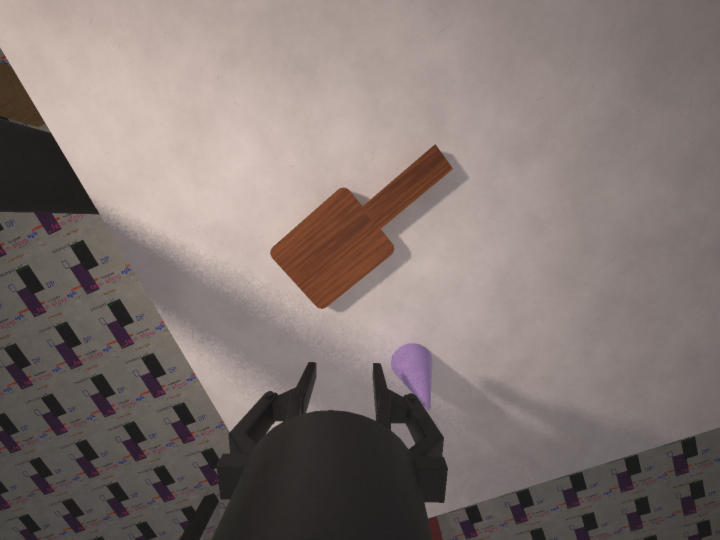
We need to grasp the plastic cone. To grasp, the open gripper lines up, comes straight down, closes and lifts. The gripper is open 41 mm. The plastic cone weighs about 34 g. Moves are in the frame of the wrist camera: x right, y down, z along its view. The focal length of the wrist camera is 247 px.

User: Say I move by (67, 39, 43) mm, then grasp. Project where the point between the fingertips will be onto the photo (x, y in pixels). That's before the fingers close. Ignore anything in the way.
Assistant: (421, 394)

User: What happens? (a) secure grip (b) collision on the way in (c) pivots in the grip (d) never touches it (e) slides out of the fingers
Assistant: a
